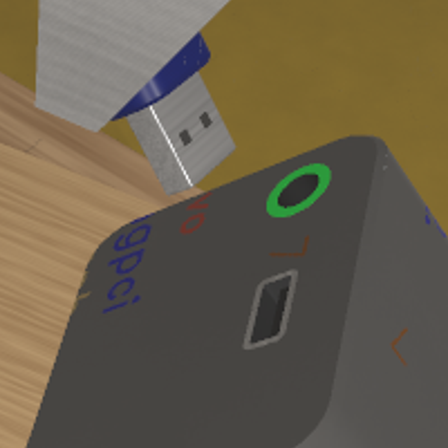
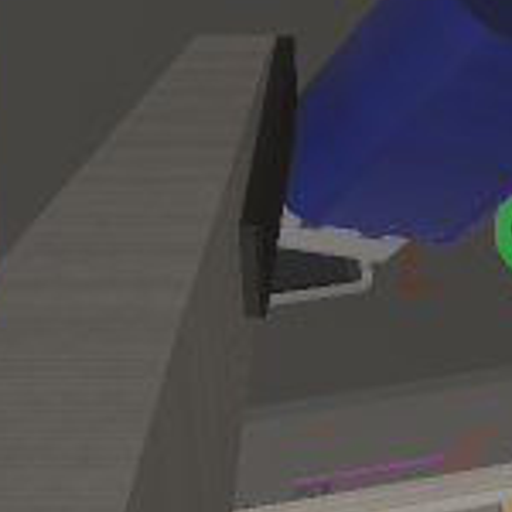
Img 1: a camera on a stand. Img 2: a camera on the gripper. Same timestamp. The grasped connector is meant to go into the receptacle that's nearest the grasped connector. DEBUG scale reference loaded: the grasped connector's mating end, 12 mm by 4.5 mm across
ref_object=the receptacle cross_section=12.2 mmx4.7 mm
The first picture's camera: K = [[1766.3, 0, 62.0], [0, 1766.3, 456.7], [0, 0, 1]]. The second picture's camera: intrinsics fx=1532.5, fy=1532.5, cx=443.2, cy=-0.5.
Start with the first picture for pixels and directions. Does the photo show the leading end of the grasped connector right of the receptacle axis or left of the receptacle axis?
Right

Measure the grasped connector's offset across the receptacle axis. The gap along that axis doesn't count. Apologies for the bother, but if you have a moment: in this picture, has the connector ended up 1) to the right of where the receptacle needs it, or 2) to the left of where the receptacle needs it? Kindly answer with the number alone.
1

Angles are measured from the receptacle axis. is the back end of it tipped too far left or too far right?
right

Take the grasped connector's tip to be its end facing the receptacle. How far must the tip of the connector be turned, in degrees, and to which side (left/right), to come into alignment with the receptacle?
10 degrees, right

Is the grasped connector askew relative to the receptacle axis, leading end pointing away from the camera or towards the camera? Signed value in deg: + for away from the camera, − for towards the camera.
-16

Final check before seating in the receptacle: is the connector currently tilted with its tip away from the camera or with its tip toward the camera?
It is tilted with its tip 16° toward the camera.

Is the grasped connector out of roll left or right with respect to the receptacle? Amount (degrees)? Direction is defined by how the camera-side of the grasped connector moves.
11 degrees left
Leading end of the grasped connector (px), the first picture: [202, 172]
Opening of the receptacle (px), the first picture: [270, 309]
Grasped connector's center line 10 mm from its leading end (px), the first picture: [167, 104]
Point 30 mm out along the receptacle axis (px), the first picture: [151, 153]
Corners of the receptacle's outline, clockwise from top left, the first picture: [263, 284], [292, 274], [278, 335], [249, 345]
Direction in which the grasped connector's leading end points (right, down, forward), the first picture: [0.47, 0.83, 0.29]
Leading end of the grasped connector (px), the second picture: [318, 228]
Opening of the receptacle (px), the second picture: [298, 267]
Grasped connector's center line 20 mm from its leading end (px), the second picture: [415, 132]
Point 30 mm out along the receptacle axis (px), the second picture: [311, 156]
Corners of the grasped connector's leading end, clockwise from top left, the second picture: [251, 192], [384, 214], [384, 263], [248, 243]
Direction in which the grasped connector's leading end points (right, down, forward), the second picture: [-0.42, 0.47, 0.78]
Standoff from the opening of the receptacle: 24.4 mm
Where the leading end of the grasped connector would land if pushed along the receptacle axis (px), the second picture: [305, 309]
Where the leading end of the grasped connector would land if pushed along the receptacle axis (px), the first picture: [297, 299]

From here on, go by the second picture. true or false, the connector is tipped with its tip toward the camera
true

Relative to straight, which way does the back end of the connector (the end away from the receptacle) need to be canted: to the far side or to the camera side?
Camera side
